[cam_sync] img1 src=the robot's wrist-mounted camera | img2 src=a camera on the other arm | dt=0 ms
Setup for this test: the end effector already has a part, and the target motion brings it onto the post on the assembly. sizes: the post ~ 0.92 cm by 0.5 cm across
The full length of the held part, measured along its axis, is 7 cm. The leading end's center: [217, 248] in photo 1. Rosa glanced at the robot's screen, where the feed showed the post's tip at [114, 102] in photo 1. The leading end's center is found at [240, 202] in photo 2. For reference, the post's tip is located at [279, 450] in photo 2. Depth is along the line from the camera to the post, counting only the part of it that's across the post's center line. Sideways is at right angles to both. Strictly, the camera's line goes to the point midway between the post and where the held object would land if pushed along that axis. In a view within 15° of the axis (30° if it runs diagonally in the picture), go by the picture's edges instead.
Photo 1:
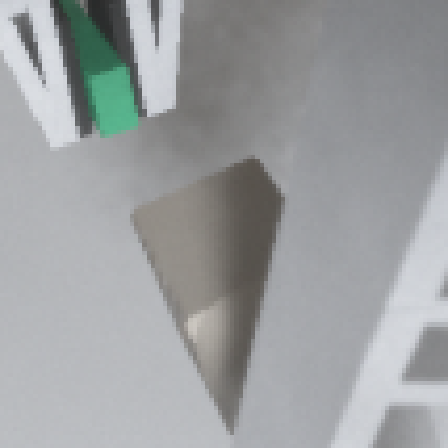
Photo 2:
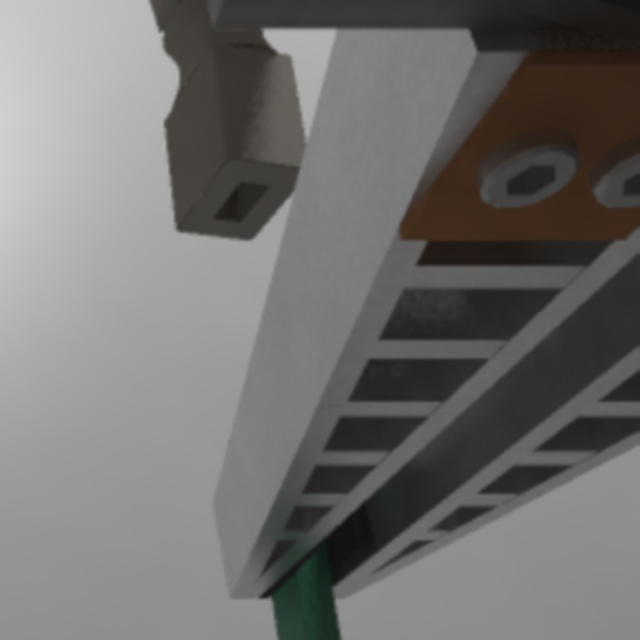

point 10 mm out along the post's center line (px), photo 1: [134, 131]
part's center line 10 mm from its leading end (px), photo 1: [243, 292]
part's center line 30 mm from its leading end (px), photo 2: [221, 62]
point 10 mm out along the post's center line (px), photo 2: [269, 391]
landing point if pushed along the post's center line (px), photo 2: [279, 450]
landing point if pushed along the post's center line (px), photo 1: [114, 101]

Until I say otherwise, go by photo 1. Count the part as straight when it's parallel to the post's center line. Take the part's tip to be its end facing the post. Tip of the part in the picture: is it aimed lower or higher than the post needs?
higher

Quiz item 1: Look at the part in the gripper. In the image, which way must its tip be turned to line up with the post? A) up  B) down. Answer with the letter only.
B

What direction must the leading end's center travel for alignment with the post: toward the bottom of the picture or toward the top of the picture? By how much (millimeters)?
0 mm

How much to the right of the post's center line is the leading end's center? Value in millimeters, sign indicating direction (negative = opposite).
0

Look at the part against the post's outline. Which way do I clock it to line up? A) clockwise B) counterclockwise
A

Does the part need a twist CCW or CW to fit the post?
It needs an 8° twist CW.
